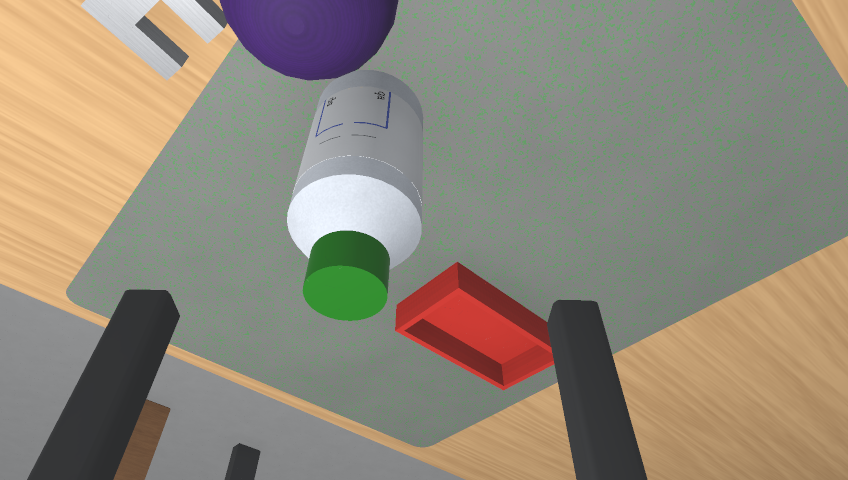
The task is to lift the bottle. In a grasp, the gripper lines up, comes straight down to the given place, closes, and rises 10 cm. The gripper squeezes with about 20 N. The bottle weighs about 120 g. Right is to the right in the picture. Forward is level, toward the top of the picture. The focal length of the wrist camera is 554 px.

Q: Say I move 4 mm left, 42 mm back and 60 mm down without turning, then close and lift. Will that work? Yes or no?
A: Yes

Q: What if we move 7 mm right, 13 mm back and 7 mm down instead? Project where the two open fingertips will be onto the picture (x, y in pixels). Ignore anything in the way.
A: (229, 315) and (564, 323)

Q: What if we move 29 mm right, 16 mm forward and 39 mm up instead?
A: (247, 427) and (784, 438)

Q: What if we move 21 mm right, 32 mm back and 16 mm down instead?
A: (300, 330) and (593, 337)

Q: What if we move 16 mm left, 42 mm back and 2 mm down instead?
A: (170, 389) and (470, 396)

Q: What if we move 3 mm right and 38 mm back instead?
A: (231, 390) and (539, 397)

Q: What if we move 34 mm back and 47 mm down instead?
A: (255, 259) and (511, 265)
